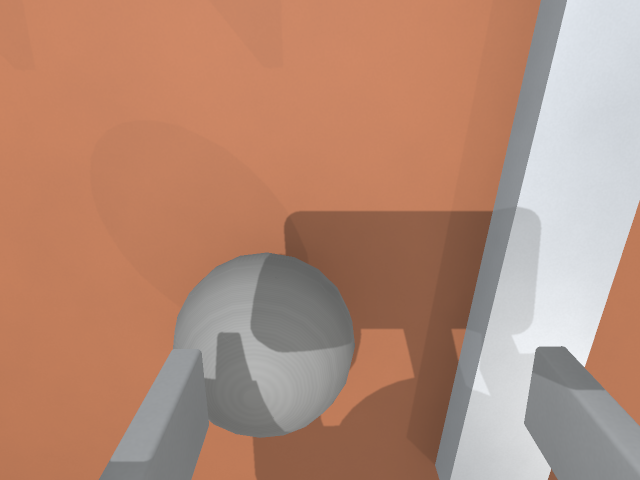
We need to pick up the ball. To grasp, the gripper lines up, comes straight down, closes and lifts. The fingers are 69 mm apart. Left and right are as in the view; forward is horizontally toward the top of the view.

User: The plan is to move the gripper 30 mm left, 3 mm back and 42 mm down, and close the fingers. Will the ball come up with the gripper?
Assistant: Yes.
